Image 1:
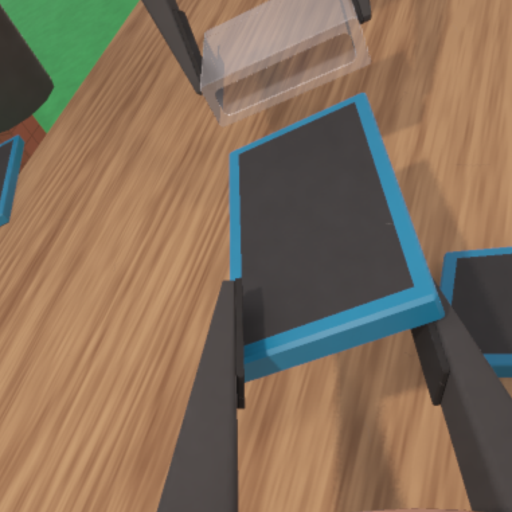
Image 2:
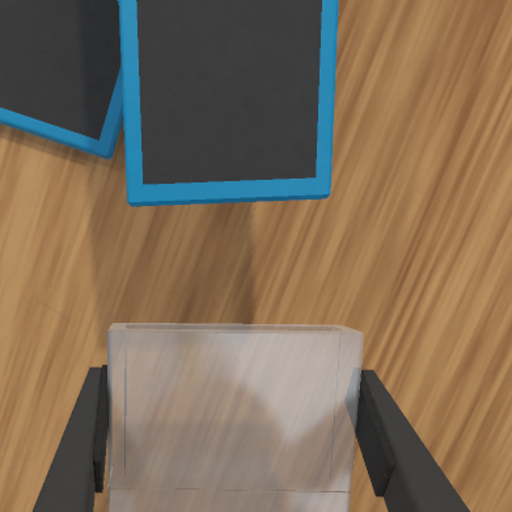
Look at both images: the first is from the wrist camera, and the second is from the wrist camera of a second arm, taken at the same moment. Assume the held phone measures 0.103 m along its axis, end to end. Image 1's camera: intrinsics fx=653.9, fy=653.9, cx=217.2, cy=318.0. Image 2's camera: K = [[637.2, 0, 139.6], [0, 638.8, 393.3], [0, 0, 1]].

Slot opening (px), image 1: (284, 76)
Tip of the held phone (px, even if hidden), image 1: (298, 131)
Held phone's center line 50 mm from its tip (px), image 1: (311, 213)
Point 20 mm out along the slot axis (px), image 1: (286, 104)
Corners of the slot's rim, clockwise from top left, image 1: (212, 92), (348, 31), (358, 59), (226, 116)
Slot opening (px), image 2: (231, 327)
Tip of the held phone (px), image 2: (227, 202)
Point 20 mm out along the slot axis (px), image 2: (234, 246)
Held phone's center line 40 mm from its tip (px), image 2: (226, 24)
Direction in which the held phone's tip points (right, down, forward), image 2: [0.04, 0.96, 0.27]
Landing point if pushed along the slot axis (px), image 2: (222, 325)
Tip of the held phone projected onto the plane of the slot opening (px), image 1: (293, 87)
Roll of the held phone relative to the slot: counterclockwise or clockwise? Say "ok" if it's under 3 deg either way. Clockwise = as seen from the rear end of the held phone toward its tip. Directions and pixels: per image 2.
ok
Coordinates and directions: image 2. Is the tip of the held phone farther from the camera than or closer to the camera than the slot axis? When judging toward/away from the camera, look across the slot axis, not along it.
Farther
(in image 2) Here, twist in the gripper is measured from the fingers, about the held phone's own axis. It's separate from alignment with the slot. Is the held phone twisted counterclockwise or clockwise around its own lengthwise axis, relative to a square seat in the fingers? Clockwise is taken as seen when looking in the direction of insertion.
Counterclockwise
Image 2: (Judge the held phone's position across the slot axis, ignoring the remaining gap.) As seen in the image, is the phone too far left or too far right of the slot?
Too far left
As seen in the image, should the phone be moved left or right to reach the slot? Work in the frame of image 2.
Right
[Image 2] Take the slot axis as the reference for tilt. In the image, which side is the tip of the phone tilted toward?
Right
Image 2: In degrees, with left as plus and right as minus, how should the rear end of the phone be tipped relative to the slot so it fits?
-2°
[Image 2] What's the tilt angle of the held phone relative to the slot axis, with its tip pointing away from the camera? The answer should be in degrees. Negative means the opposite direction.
4
